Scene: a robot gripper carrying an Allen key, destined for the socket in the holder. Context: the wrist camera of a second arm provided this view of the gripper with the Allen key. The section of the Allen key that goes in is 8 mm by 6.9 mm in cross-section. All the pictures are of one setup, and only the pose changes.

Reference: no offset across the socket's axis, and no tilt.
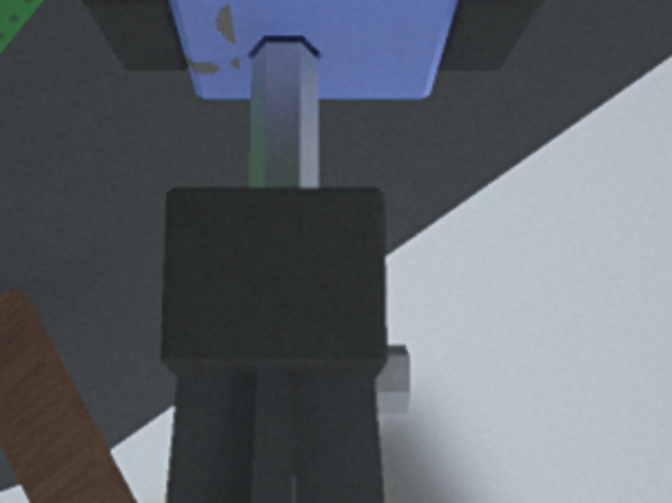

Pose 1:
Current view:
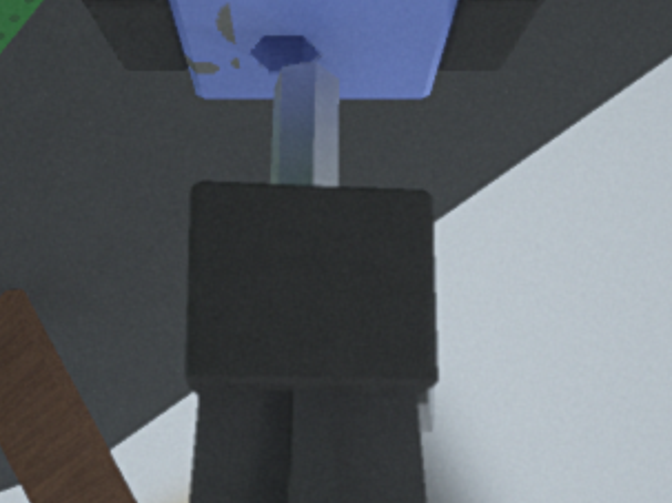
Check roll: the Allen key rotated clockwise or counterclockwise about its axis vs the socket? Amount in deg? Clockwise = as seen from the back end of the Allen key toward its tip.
counterclockwise, 14 degrees
